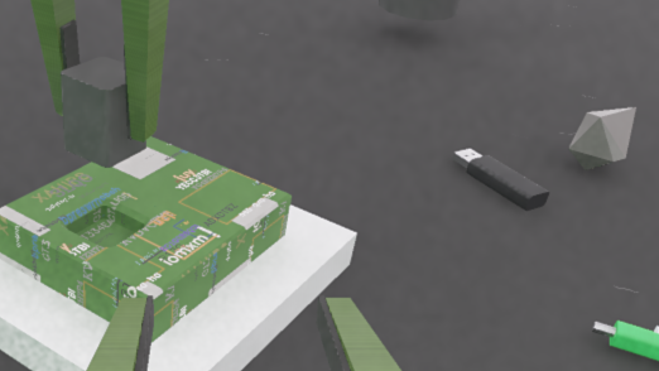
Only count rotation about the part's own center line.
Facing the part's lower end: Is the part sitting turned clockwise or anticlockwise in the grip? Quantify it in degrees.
8 degrees anticlockwise
